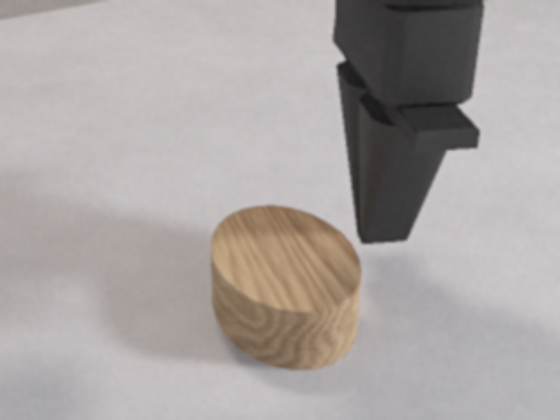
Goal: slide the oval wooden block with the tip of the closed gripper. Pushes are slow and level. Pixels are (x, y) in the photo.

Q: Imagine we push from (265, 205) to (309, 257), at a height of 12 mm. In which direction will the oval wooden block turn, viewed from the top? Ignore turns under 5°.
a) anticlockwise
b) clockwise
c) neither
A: b
